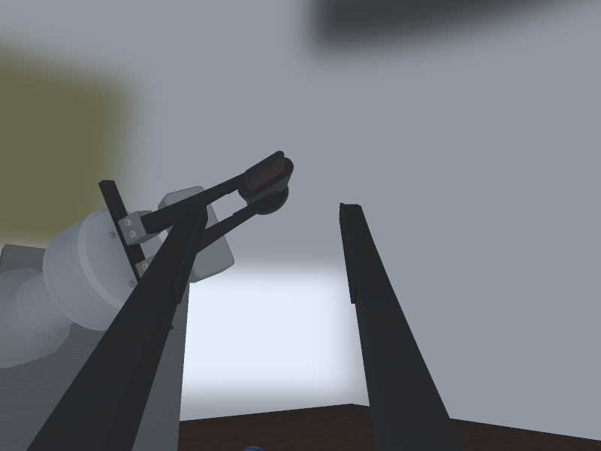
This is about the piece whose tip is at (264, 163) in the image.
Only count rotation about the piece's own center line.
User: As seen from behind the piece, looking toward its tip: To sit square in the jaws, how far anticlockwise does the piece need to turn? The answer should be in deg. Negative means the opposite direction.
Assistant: 9
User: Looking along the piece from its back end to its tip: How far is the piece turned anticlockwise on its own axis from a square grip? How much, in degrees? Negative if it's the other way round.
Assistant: -9
